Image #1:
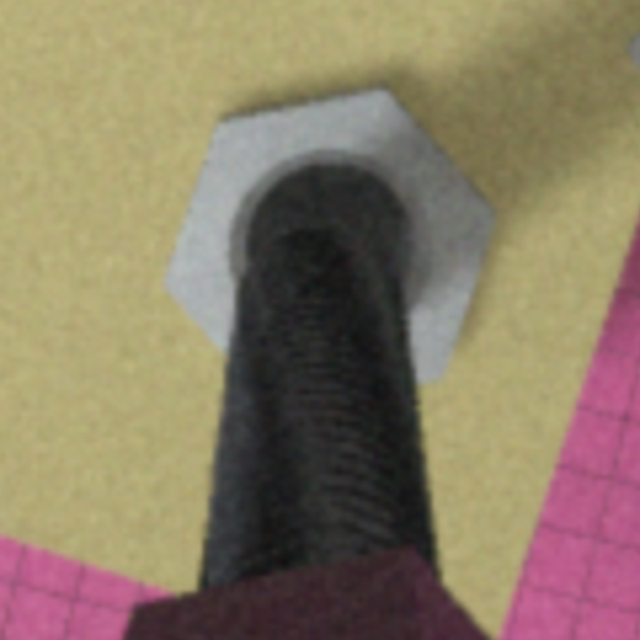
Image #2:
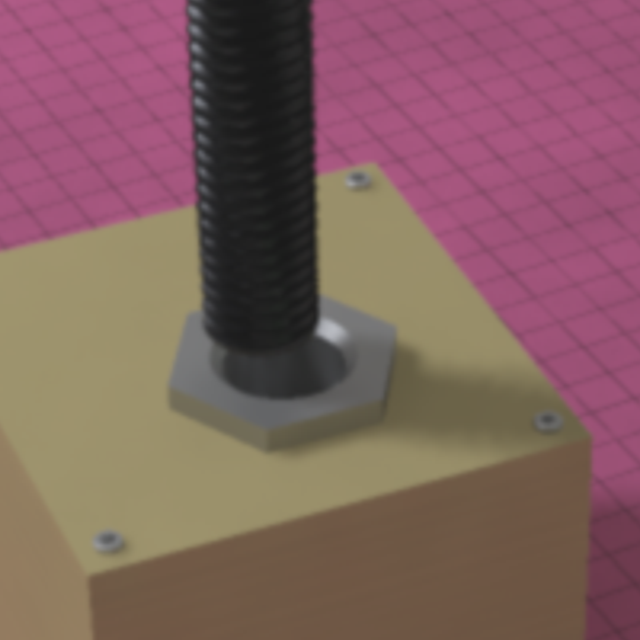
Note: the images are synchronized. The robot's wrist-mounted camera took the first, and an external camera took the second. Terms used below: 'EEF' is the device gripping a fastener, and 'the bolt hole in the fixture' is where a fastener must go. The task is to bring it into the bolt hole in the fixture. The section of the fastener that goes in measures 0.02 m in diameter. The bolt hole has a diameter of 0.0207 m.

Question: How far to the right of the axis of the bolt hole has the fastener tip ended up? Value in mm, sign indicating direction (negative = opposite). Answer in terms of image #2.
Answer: -3.5

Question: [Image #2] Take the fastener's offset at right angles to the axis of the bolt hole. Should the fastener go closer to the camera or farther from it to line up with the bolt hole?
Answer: Farther

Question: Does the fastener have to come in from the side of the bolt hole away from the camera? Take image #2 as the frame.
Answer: No

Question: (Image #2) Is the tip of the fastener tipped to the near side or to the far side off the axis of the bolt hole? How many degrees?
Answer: 0 degrees

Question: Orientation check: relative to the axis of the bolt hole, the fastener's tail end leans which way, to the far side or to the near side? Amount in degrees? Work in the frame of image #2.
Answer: 0 degrees
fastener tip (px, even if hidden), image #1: (320, 301)
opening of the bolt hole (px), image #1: (330, 251)
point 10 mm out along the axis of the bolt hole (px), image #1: (330, 278)
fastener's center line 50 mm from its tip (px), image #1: (320, 493)
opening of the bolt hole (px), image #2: (283, 355)
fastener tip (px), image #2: (261, 324)
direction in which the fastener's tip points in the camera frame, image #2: [-0.01, 0.76, 0.65]
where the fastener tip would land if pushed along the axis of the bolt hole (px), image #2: (262, 360)
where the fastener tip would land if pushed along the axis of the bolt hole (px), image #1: (320, 280)

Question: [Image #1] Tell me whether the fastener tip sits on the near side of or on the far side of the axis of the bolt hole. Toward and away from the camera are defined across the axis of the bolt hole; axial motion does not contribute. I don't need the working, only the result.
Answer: far side

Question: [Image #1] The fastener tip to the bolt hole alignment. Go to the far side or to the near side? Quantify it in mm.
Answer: near side, 3.5 mm
